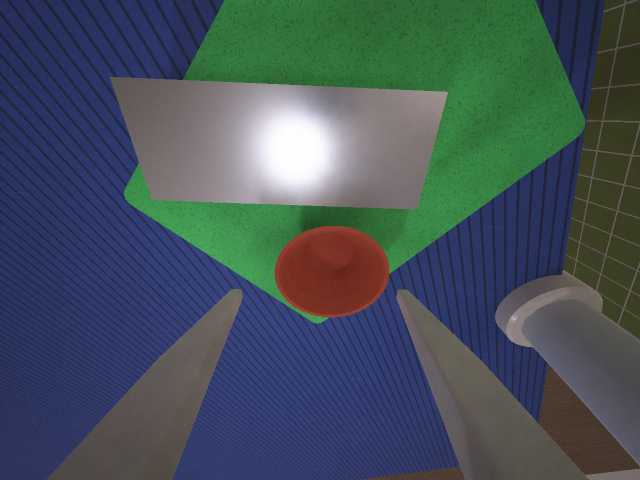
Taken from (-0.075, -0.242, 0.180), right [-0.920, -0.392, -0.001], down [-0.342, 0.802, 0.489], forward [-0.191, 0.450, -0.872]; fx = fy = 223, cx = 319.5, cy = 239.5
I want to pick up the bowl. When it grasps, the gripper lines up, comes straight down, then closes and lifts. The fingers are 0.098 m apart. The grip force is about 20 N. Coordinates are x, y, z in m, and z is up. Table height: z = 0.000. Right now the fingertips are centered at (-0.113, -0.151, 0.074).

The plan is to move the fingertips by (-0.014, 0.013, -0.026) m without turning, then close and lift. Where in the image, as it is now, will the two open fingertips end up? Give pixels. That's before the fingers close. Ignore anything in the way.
(266, 286) and (393, 286)

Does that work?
No.

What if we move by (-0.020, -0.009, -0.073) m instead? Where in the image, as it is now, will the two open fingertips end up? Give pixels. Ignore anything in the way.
(290, 237) and (397, 237)

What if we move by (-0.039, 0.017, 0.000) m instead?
(291, 326) and (431, 327)
